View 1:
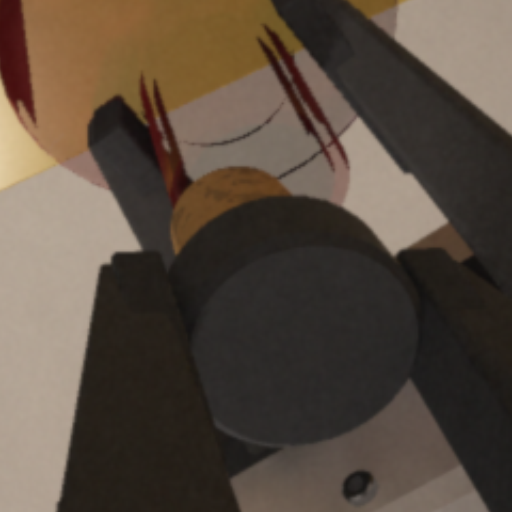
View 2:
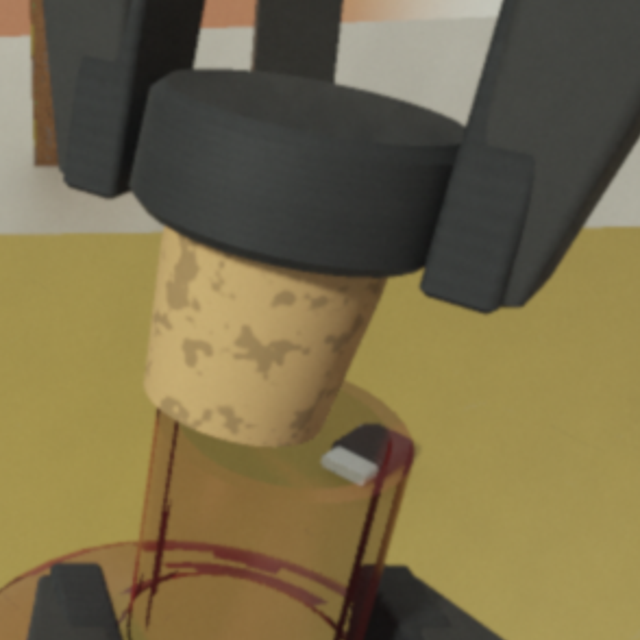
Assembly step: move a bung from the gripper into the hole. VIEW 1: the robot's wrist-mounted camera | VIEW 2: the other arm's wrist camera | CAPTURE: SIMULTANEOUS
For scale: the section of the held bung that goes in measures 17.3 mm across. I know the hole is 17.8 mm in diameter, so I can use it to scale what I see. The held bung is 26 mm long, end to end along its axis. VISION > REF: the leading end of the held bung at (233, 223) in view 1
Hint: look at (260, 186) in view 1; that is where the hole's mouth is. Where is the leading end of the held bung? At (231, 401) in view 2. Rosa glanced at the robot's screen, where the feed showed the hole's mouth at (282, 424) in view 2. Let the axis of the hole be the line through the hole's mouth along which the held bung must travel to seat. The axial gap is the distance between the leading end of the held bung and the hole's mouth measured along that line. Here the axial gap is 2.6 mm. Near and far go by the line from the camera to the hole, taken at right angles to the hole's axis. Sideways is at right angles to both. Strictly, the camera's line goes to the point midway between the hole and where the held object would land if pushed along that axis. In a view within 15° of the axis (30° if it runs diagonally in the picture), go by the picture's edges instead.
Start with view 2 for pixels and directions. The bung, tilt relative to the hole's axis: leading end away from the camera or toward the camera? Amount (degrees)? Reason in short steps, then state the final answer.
If it were straight, the bung would be seen about 58° from end-on
It's seen about 65° from end-on
Its rear end leans 65 - 58 = 7° away from the camera, so its leading end points toward the camera
Final answer: toward, 7 deg

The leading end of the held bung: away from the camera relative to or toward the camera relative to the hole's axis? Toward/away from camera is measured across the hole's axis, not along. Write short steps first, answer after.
View 2: leading end at (231, 401), hole at (282, 424)
View 1: leading end at (233, 223), hole at (260, 186)
Let g be the gap along the axis, d the offset away from view 2's camera, and s the offset to the right in view 2
s ≈ -4.4 mm
In view 2 it looks 1.1 mm out along the axis: 0.84 g + 0.54 d + 0.01 s = 1.1
In view 1 it looks 2.8 mm out along the axis: 0.61 g - 0.79 d + 0.07 s = 2.8
Solving: g = 2.6 mm, d = -1.9 mm
Final answer: toward

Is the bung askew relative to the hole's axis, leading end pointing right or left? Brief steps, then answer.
Leading end at (231, 401)
20 mm back along its center line: (294, 174)
If it were straight, that would be at (270, 180)
The difference has a component of 21.2 px right
At about 13.7 px/mm, that's 21.2 / 13.7 = 1.5 mm
Its rear end leans asin(1.5 / 20) = 4° that way, so its leading end points left
Final answer: left

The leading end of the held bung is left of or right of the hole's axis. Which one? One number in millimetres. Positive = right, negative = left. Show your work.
Leading end at (231, 401), hole at (282, 424)
Gap along the axis ≈ 2.6 mm
Pushed straight in, it lands at (227, 426)
Its miss has a component of 53.6 px left
Scale that way ≈ 12.25 px/mm
Offset = 53.6 / 12.25 = 4.4 mm
Final answer: -4.4

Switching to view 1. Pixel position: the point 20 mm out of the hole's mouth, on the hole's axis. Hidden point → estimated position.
(307, 298)

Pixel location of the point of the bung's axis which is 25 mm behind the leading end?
(301, 345)

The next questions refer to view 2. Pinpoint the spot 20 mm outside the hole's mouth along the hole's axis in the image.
(326, 211)

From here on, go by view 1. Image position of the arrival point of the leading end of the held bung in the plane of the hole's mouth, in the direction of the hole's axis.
(228, 210)
